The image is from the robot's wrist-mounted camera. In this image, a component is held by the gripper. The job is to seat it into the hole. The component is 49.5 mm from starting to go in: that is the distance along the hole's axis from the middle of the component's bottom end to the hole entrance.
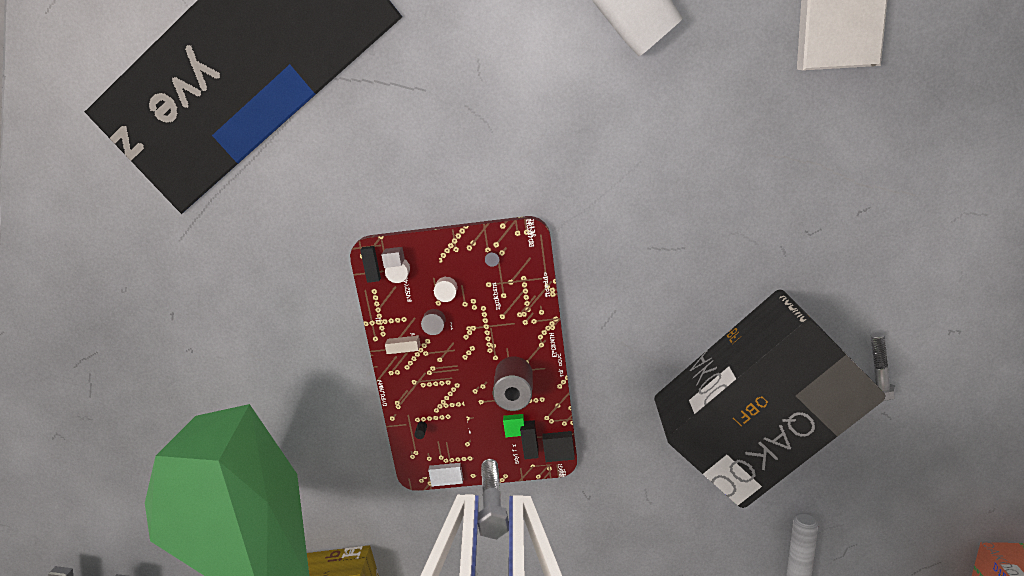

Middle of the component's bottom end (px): (489, 465)
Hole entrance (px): (512, 394)
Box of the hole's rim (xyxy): [504, 387, 519, 400]
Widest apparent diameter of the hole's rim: 15 px
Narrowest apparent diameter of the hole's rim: 14 px
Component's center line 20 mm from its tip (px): (493, 522)
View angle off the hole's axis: 28°
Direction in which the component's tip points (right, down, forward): [-0.07, -0.36, 0.93]
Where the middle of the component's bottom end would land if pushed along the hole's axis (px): (500, 372)
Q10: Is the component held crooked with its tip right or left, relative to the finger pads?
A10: Left
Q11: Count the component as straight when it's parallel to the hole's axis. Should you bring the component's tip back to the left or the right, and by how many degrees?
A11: The right, 6°
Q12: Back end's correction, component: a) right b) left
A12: b
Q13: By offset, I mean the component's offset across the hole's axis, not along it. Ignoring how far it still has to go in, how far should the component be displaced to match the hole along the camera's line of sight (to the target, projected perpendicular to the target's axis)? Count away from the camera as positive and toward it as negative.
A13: +6.7 mm
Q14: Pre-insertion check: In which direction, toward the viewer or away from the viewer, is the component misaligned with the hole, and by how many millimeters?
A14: Toward the viewer, 6.7 mm
